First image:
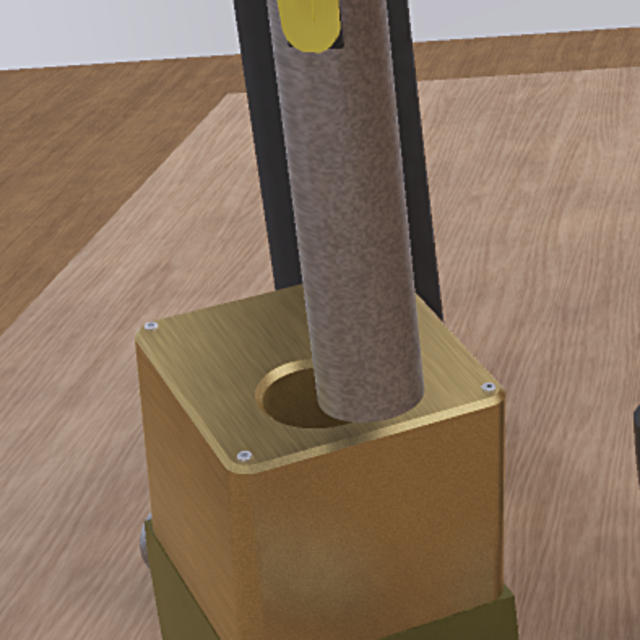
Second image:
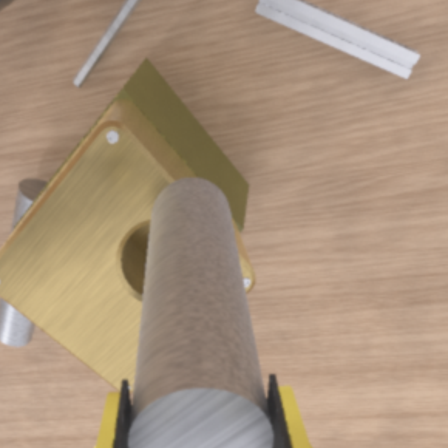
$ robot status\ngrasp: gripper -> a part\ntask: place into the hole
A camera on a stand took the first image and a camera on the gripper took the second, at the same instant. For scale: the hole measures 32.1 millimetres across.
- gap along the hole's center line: 11.1 mm
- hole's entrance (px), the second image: (159, 264)
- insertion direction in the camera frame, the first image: [-0.03, 0.85, 0.53]
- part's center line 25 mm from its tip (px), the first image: (362, 314)

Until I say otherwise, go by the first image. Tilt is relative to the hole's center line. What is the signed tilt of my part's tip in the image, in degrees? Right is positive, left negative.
4°
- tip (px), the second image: (190, 220)
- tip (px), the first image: (371, 394)

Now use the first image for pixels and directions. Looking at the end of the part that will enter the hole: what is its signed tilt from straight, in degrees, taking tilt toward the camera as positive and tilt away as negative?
3°
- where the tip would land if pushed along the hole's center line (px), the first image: (372, 427)
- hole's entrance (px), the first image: (318, 392)

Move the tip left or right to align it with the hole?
left

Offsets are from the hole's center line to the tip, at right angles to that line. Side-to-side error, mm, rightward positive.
14.5 mm
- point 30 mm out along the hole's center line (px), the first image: (315, 302)

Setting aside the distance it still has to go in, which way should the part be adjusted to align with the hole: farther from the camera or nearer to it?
Farther

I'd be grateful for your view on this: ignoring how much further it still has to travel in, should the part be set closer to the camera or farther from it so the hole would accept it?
farther
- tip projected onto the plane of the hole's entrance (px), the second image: (189, 211)
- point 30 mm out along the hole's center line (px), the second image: (159, 293)
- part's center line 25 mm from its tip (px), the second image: (192, 248)
